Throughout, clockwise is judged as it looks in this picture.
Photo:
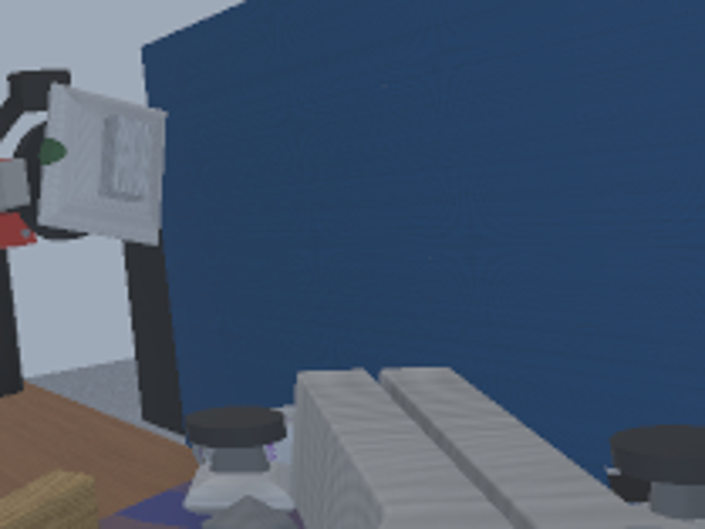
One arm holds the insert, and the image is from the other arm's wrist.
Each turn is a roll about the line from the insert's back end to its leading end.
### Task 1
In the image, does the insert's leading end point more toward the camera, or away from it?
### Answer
toward
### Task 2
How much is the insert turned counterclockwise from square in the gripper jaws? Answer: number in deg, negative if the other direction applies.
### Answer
-15
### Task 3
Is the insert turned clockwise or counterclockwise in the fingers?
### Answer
clockwise
